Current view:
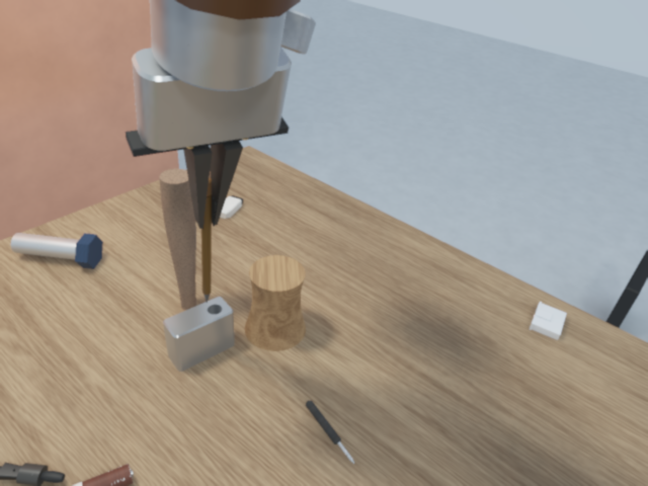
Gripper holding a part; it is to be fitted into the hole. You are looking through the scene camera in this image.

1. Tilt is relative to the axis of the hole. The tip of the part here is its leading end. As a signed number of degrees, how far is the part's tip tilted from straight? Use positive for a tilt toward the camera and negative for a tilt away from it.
-9°
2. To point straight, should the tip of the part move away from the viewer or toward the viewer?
toward
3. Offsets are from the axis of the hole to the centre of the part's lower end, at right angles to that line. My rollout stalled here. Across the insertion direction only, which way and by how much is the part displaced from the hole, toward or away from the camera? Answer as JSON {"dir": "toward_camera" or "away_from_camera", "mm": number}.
{"dir": "toward_camera", "mm": 8}
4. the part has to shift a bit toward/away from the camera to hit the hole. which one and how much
away, 8 mm
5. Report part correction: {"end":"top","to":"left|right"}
{"end":"top","to":"left"}
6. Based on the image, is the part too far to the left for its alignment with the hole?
Yes
